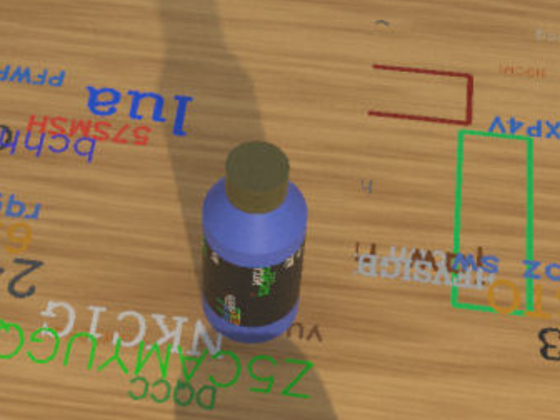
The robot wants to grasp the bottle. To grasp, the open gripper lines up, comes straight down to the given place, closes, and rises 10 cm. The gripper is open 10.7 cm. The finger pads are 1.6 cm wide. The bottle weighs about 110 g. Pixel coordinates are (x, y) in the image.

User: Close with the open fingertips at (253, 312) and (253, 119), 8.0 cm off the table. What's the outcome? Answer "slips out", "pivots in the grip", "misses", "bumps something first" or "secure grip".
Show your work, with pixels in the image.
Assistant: Way in: clear.
The fingers overlap it by 3.0 cm from their tips.
Width at the pads: 4.2 cm
Once gripped, the pads press on it about 35° from head-on.
Weight: about 110 g
Center of mass: (253, 247), 0.1 cm horizontally from the middle of where it's gripped
The pads can hold that.
Answer: secure grip
